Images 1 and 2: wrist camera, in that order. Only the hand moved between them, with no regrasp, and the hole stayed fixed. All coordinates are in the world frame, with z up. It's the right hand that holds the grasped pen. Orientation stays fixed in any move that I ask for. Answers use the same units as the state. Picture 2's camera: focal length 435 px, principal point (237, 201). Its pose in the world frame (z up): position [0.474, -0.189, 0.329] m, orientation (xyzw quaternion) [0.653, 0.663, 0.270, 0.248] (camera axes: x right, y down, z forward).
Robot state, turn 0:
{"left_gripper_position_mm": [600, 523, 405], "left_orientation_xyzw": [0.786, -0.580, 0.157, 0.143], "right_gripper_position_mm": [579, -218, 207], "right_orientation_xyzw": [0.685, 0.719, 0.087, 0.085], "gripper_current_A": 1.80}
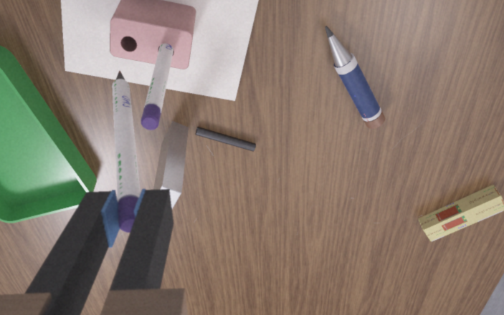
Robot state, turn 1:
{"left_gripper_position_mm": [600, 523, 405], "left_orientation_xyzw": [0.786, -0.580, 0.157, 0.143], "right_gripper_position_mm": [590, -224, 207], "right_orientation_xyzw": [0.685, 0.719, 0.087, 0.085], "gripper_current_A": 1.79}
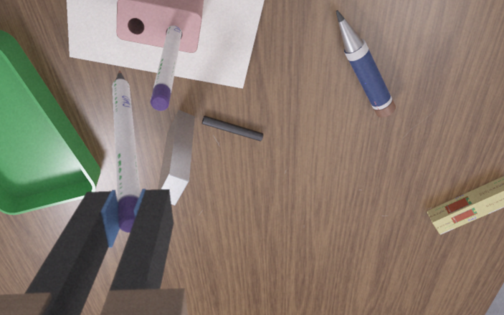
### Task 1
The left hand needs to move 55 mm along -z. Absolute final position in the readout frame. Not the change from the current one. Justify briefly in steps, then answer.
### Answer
Now at [600, 523, 405]
Move by [0, 0, -55]
x: 600 + 0 = 600
y: 523 + 0 = 523
z: 405 - 55 = 350
Answer: [600, 523, 350]
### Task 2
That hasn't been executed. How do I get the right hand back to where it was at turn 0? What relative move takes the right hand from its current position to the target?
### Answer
[-11, 6, 0]
